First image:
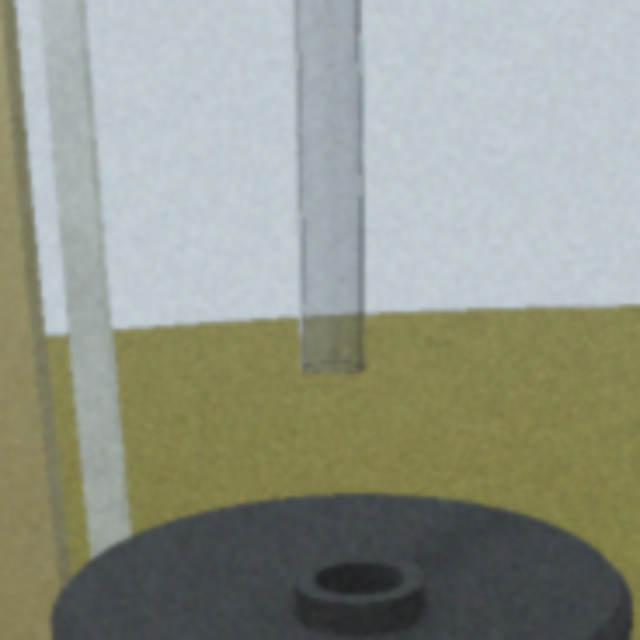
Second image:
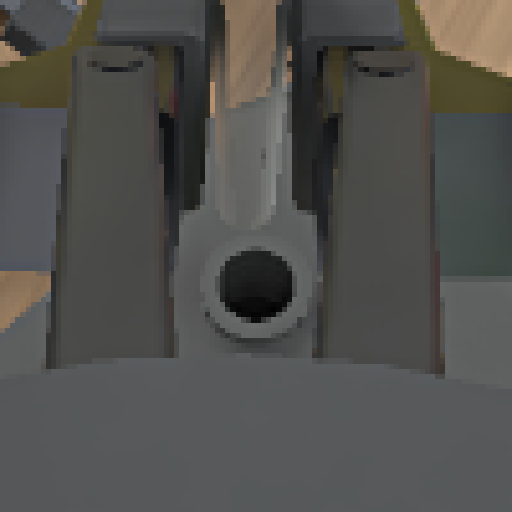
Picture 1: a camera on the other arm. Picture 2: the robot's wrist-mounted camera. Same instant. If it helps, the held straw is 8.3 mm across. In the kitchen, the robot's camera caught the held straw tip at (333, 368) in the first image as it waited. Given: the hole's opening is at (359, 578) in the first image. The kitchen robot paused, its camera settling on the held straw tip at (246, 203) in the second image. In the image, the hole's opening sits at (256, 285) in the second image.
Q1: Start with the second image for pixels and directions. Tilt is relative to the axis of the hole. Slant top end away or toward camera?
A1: away
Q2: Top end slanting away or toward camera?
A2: toward
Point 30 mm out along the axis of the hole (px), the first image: (352, 362)
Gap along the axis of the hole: 30.1 mm
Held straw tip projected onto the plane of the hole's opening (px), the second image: (245, 260)
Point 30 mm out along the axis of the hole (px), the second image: (258, 230)
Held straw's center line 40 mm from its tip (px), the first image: (328, 52)
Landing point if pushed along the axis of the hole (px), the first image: (341, 588)
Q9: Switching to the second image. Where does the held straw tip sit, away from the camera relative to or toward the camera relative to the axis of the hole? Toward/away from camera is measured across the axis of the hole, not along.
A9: Away
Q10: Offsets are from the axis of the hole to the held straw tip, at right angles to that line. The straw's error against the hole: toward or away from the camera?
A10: Away
